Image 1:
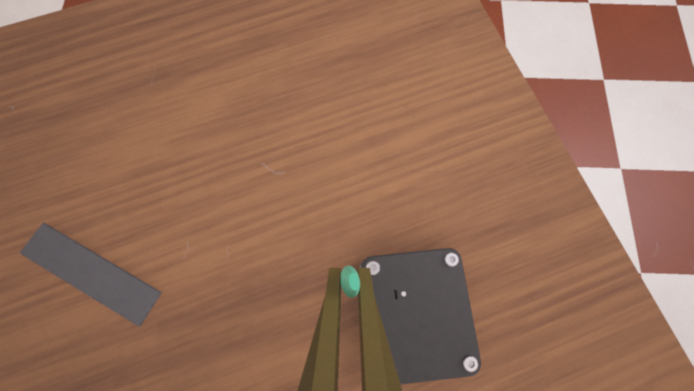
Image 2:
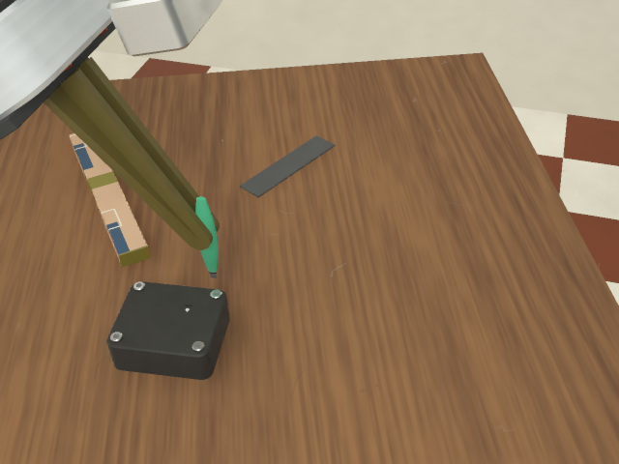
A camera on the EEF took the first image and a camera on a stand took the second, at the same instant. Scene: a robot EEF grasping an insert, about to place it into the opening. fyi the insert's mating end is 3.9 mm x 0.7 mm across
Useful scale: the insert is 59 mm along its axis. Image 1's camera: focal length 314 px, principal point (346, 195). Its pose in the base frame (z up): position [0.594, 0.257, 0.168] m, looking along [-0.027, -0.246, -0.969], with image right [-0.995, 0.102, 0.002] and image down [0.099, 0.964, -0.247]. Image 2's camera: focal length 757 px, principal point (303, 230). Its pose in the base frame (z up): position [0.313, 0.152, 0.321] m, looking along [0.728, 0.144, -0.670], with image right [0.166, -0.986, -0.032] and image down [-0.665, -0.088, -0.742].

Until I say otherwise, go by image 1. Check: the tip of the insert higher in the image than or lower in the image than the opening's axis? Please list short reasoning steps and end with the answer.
Leading end at (346, 281), opening at (395, 294)
Gap along the axis ≈ 0.2 mm
Pushed straight in, it lands at (346, 281)
Its miss has a component of 13.2 px up in the image
Scale that way ≈ 2.29 px/mm
Offset = 13.2 / 2.29 = 5.8 mm
So: Higher

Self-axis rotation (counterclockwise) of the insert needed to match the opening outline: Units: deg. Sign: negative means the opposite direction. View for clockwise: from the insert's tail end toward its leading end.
-3

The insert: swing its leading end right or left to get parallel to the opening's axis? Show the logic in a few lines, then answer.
Leading end at (346, 281)
50 mm back along its center line: (351, 281)
If it were straight, that would be at (345, 284)
The difference has a component of 6.2 px right
At about 3.3 px/mm, that's 6.2 / 3.3 = 1.9 mm
Its tail end leans asin(1.9 / 50) = 2° that way, so its leading end points left
So: Right
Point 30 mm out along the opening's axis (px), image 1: (408, 299)
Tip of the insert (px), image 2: (213, 277)
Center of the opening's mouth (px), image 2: (189, 305)
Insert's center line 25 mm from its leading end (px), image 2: (208, 246)
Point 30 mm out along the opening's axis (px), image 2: (181, 265)
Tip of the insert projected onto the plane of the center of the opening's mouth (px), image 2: (213, 277)
